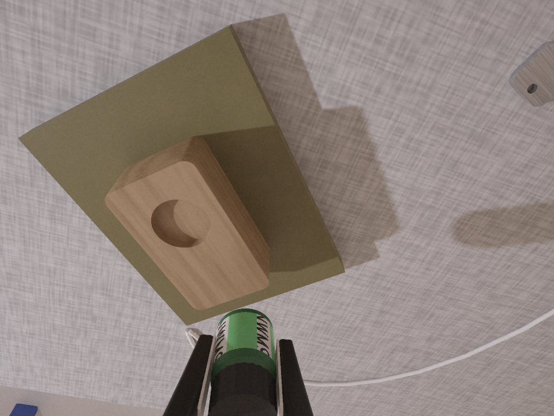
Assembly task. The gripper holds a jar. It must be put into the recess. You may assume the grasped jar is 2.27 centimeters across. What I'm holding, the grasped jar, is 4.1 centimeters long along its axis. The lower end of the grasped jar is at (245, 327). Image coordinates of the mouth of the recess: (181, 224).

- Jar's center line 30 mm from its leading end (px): (243, 389)
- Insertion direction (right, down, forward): [-0.02, -0.54, 0.84]
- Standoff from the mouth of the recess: 21.1 mm
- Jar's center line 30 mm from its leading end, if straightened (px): (240, 400)
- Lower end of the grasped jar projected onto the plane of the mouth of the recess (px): (247, 290)
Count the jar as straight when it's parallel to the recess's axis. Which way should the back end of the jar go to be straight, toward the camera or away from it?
Away from the camera, by 10.8°.
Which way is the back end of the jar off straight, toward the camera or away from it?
Toward the camera, by 10.8°.
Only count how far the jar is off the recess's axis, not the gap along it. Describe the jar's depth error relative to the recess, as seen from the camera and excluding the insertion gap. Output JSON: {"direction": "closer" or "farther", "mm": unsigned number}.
{"direction": "farther", "mm": 30.5}
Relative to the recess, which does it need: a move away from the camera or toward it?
toward
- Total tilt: 10.8°
